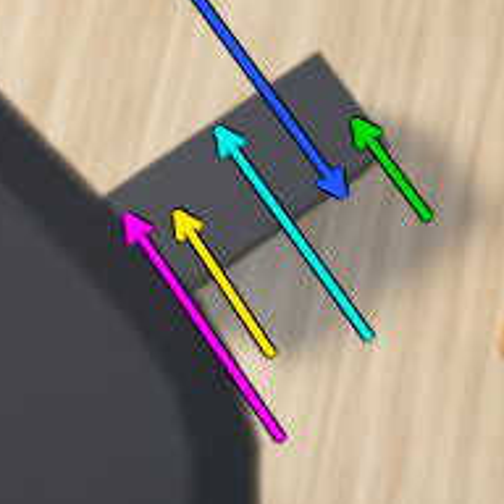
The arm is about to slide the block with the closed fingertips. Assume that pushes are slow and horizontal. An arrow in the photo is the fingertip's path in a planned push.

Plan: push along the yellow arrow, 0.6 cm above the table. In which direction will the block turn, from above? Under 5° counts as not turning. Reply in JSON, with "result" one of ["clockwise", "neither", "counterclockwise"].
{"result": "clockwise"}
